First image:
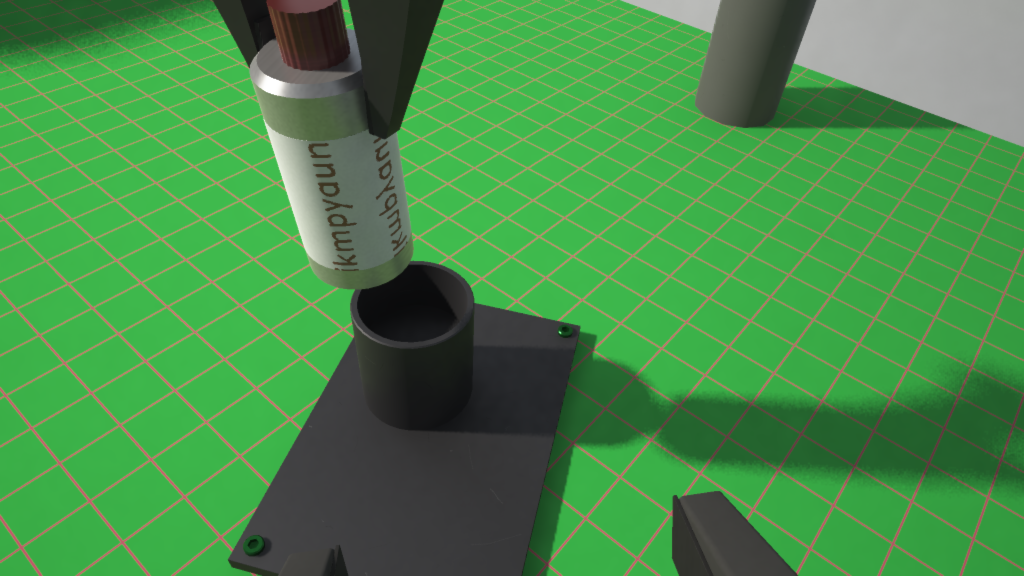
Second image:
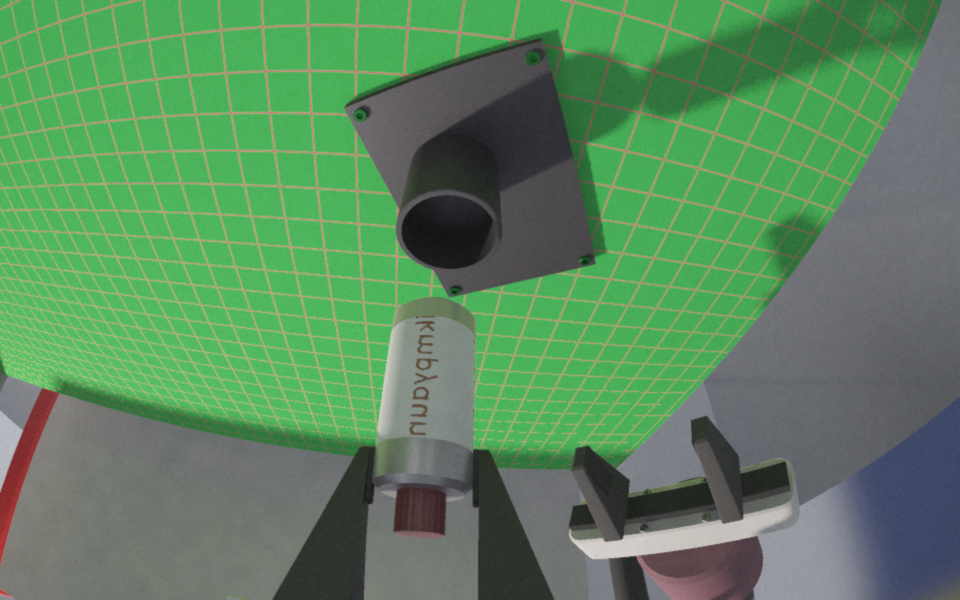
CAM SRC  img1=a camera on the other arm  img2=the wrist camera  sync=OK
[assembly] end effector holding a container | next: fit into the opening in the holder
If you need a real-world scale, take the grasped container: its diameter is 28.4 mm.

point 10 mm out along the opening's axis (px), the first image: [411, 278]
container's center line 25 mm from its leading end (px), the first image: [346, 185]
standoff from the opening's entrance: 27 mm
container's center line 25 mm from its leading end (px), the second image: [429, 383]
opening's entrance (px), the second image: [448, 234]
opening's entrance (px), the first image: [412, 301]
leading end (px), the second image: [435, 318]
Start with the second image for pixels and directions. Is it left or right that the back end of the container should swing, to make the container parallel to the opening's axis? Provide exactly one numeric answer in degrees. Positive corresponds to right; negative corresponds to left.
0.3
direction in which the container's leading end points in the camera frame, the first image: [-0.01, 0.67, 0.74]
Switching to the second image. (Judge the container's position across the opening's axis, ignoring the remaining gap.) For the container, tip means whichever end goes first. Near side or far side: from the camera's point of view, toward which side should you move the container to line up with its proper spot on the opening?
Near side
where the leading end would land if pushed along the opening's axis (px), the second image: [440, 264]
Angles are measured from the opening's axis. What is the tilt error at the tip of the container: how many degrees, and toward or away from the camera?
4.6° toward the camera
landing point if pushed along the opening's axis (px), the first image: [372, 323]
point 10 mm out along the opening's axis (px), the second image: [447, 252]
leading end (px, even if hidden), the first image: [363, 256]
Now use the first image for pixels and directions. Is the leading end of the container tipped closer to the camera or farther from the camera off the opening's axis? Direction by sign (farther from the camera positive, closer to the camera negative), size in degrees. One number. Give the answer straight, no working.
2.7
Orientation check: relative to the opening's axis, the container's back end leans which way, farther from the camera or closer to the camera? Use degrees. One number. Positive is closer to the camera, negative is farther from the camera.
2.7
